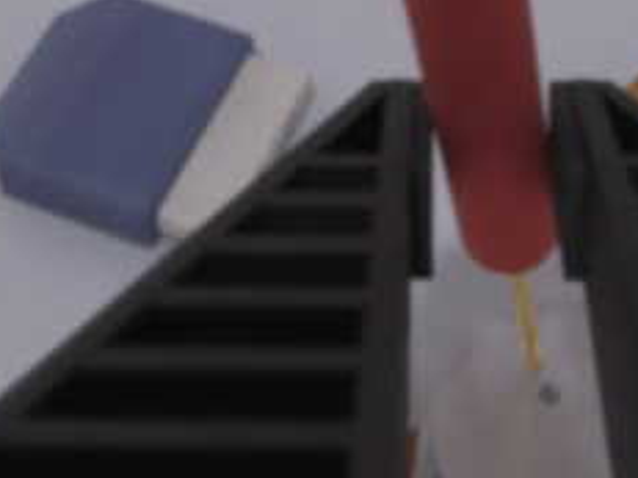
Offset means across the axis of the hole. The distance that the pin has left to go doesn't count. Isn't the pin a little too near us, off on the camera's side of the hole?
No
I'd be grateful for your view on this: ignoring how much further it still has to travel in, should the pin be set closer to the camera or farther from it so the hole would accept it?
closer
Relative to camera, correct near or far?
Near
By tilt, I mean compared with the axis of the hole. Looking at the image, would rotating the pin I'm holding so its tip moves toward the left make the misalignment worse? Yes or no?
No
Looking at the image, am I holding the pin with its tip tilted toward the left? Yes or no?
No
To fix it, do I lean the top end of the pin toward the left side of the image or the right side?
Right side
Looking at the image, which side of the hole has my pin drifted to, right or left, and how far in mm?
Left, 1.9 mm
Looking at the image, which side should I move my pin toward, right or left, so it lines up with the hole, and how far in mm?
Right, 1.9 mm
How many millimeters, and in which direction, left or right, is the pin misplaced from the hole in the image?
1.9 mm, left
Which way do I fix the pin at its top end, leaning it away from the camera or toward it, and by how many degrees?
Away from the camera, 12.8°
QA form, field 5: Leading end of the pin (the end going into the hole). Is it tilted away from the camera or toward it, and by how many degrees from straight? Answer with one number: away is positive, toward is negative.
12.8°
